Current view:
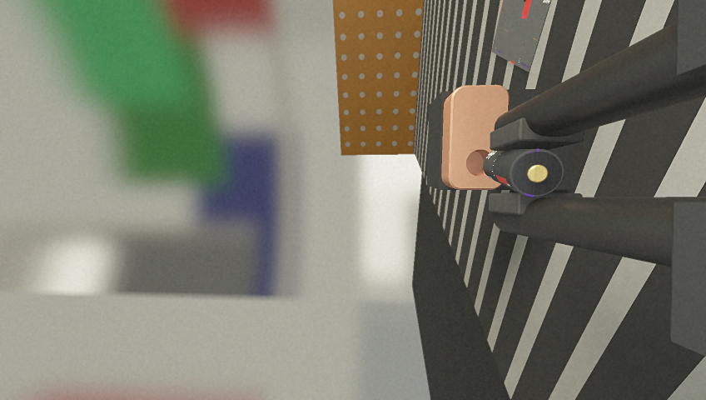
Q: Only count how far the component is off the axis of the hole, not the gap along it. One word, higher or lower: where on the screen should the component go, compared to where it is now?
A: higher

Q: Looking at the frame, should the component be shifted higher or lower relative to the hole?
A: Higher

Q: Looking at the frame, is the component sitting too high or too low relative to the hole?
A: Too low

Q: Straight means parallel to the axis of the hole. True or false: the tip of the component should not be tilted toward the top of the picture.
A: True

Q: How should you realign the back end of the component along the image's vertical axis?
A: Tilt it up

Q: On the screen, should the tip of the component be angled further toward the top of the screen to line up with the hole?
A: No

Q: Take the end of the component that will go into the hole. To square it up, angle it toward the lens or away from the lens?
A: Toward the lens

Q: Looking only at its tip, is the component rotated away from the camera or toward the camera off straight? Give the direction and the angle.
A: Away from the camera, 11.8°

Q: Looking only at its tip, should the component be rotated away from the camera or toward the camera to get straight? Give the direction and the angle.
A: Toward the camera, 11.8°
